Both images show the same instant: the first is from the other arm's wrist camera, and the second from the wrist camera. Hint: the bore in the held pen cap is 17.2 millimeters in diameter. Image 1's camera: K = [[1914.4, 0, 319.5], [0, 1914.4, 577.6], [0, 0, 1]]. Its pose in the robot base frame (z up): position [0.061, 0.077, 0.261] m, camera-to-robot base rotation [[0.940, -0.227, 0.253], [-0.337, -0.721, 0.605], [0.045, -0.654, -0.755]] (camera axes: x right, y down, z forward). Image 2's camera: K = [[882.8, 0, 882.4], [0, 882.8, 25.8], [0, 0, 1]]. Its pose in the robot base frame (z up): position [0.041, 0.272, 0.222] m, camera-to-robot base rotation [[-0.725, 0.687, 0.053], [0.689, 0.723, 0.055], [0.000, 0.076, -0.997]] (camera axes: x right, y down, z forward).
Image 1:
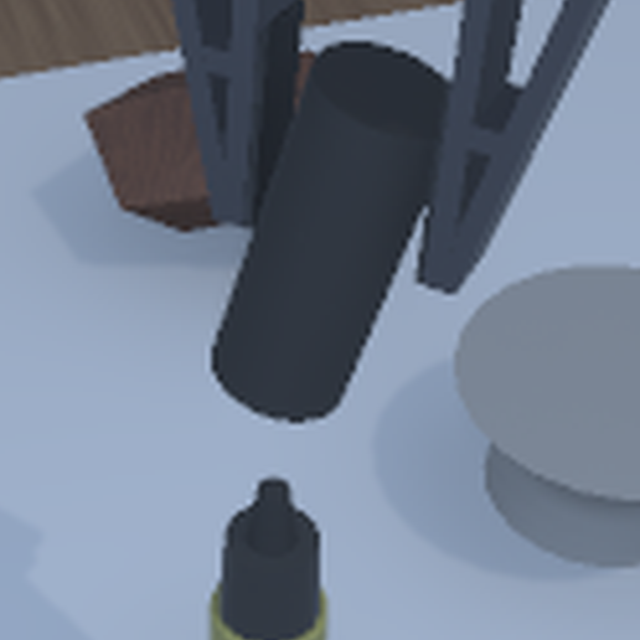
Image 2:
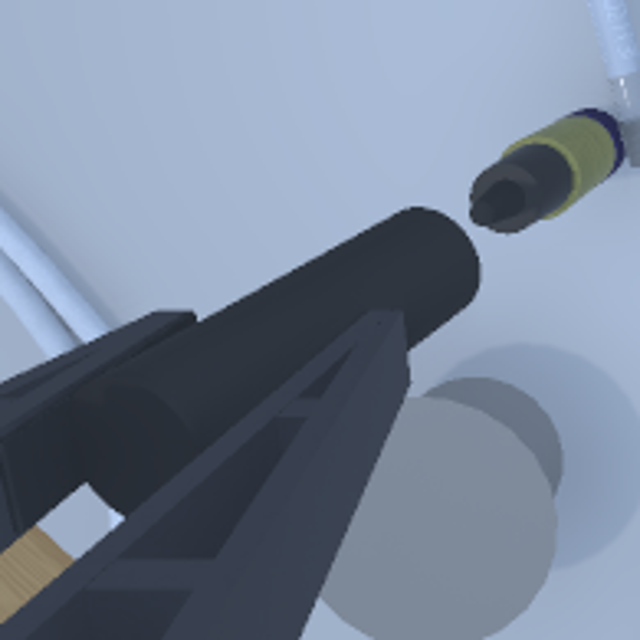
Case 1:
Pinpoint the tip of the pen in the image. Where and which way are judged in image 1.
(274, 488)
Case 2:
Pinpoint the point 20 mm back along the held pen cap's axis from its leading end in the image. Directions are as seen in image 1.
(321, 261)
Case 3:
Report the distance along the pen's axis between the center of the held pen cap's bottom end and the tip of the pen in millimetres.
20.6 mm
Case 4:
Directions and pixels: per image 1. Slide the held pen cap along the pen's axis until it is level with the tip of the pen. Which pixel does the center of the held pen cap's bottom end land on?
(273, 478)
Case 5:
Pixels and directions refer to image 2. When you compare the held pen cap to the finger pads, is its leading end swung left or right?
right
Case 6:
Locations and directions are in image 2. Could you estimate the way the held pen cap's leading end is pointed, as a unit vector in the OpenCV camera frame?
[0.22, -0.21, 0.95]
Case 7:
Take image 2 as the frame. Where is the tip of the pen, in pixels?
(481, 214)
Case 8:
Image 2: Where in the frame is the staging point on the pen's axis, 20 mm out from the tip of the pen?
(426, 249)
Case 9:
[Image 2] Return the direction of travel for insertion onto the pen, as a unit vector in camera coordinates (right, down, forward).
[0.00, -0.08, 1.00]
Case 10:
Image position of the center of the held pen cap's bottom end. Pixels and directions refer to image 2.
(430, 261)
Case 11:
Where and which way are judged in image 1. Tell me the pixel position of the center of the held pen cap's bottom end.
(277, 374)
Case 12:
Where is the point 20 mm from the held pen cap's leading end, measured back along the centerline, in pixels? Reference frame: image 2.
(330, 326)
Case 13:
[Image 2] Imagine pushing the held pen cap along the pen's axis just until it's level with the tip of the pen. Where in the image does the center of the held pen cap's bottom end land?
(487, 223)
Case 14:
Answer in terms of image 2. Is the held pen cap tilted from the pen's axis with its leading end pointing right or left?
right
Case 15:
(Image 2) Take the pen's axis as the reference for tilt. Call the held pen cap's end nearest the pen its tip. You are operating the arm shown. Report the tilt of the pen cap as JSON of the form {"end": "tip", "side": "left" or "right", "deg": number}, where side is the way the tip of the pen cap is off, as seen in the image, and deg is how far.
{"end": "tip", "side": "right", "deg": 13}
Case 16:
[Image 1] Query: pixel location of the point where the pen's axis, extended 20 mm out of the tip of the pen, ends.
(277, 387)
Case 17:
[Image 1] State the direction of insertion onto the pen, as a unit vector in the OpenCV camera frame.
[-0.04, 0.65, 0.75]
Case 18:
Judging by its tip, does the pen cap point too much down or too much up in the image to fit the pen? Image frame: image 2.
up
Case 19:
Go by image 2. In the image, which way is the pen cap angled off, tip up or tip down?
Tip up
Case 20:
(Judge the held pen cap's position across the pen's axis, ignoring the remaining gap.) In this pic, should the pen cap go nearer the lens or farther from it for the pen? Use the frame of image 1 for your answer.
Nearer
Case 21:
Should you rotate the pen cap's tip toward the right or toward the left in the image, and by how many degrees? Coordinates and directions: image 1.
Toward the right, 15°
